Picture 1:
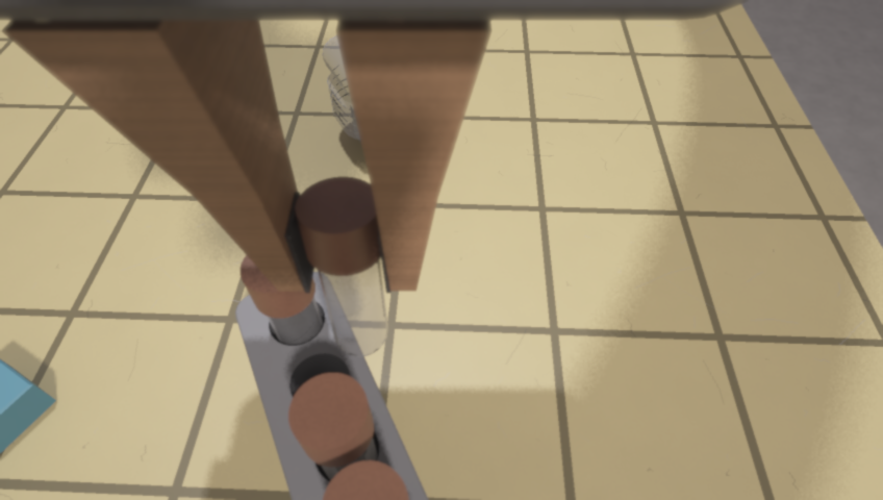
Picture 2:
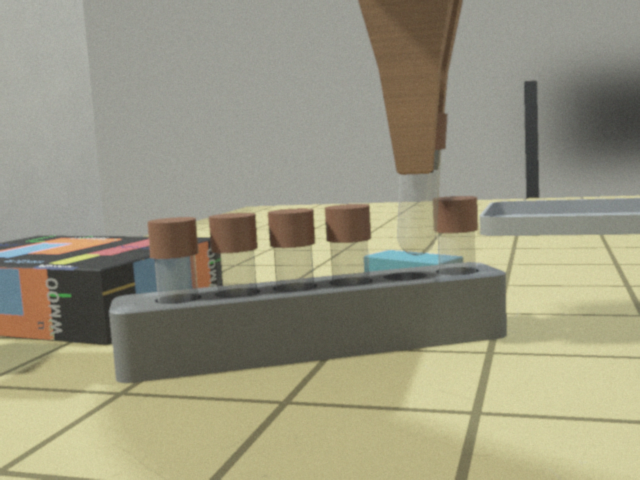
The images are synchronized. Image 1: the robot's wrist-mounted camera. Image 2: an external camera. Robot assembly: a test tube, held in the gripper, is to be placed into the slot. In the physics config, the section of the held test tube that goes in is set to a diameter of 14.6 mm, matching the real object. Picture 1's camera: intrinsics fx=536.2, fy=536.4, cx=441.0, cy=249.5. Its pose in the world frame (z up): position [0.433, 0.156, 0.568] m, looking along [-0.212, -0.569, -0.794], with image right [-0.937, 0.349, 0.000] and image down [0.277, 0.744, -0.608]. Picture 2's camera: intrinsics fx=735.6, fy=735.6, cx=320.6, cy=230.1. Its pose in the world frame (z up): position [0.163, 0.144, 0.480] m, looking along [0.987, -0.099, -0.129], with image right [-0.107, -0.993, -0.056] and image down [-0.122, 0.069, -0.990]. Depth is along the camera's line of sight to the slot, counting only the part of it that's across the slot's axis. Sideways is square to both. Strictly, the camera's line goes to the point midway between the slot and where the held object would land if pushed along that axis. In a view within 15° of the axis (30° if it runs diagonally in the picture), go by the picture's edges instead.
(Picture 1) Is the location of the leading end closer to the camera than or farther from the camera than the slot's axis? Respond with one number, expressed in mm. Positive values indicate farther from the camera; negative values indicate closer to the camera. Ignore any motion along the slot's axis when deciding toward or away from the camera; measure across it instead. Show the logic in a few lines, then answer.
Picture 1: leading end at (363,343), slot at (320,380)
Picture 2: leading end at (415,254), slot at (404,276)
Let g be the gap along the axis, d the offset away from picture 1's camera, and s the offset to the right in picture 1
s ≈ 14.5 mm
In picture 1 it looks 4.0 mm out along the axis: 0.45 g + 0.89 d - 0.09 s = 4.0
In picture 2 it looks 7.8 mm out along the axis: 0.98 g + 0.05 d - 0.19 s = 7.8
Solving: g = 10.7 mm, d = 0.5 mm
=> 0.5
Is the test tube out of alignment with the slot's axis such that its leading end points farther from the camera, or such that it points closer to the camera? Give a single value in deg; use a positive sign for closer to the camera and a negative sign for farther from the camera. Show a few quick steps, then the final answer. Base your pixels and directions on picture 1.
If it were straight, the test tube would be seen about 29° from end-on
It's seen about 34° from end-on
Its upper end leans 34 - 29 = 5° farther from the camera, so its leading end points closer to the camera
=> 5
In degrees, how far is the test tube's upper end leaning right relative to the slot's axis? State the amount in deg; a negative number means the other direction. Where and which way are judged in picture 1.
3
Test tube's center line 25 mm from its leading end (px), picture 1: (353,287)
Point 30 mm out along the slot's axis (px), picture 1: (297,329)
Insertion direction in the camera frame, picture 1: [0.00, 0.61, 0.79]
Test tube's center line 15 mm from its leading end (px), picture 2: (417,215)
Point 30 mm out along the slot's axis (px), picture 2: (401,200)
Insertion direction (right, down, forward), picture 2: [0.06, 0.99, 0.13]
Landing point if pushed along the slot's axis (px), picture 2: (416,283)
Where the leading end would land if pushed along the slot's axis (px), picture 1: (367,360)
